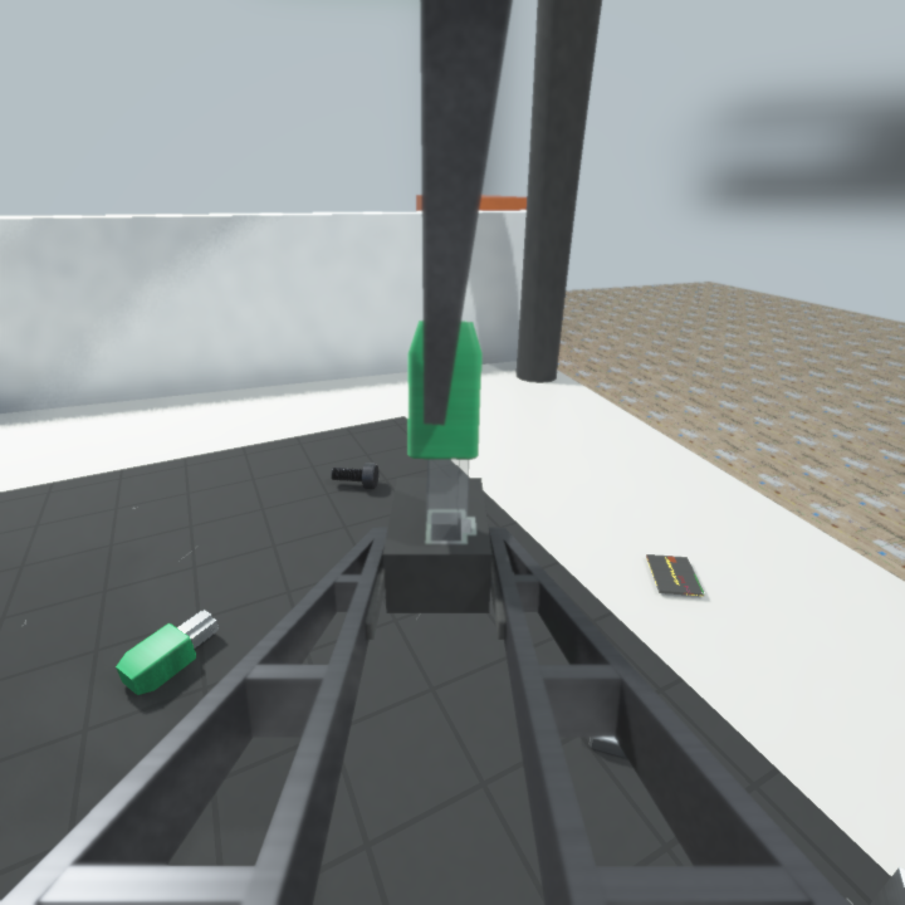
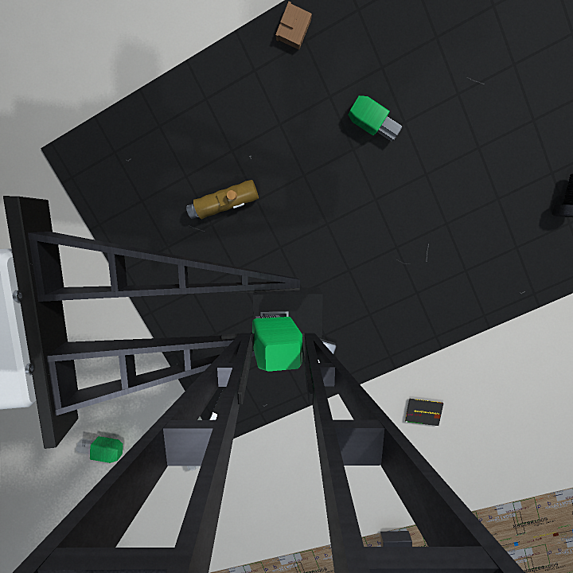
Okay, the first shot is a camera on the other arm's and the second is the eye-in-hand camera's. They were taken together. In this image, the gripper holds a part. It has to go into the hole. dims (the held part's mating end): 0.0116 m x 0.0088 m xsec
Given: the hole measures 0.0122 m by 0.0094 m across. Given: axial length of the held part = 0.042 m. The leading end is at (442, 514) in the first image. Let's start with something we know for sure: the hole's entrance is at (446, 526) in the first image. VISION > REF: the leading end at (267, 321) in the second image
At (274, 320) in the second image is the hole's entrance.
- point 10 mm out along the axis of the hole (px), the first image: (446, 488)
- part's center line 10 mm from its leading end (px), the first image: (443, 471)
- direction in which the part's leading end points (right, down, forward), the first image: [-0.02, 0.97, 0.24]
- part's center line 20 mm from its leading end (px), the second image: (273, 336)
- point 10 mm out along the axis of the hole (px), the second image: (274, 326)
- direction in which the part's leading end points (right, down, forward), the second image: [-0.18, -0.20, 0.96]
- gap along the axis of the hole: 5.2 mm
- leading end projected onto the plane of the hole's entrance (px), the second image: (268, 318)
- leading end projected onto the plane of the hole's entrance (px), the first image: (442, 534)
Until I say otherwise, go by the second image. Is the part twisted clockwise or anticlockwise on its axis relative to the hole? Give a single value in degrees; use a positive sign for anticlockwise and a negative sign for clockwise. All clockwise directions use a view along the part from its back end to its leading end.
-0.4
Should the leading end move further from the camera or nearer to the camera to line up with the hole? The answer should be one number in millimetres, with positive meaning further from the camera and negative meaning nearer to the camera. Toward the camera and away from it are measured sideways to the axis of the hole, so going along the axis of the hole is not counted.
0.5
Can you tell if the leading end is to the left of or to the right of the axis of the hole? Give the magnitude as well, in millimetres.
left, 3.5 mm
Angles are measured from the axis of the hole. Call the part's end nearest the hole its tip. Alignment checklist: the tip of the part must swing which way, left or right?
right
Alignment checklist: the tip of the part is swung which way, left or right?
left
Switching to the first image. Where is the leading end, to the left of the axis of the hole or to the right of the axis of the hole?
left
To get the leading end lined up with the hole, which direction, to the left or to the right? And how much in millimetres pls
right, 0.9 mm
